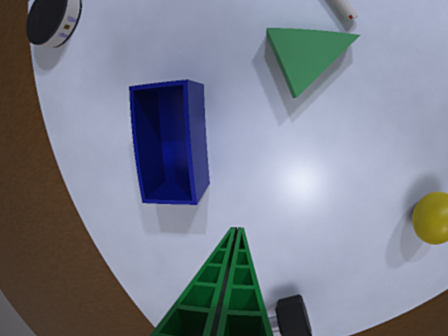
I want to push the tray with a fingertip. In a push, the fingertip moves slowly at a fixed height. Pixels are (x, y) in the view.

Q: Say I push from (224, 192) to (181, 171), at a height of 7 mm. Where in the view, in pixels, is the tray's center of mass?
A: (174, 139)

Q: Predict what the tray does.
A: It slides, and turns clockwise by about 30° (seen from above).
